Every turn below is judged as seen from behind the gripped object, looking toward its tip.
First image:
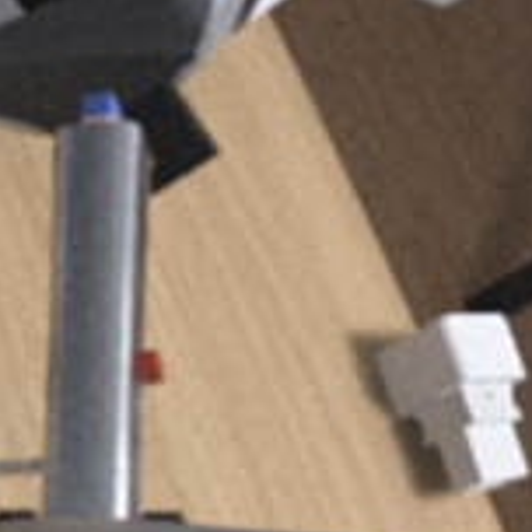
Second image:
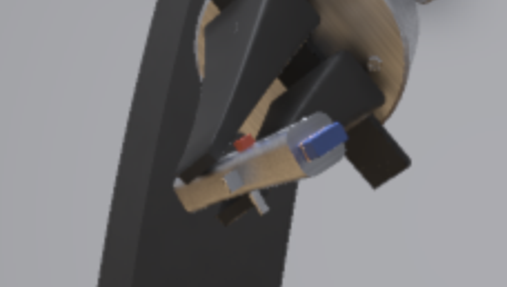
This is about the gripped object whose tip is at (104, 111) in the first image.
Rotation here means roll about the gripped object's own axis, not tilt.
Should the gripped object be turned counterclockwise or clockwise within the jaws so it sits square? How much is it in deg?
clockwise, 14 degrees

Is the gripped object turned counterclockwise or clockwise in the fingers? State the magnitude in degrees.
counterclockwise, 14 degrees
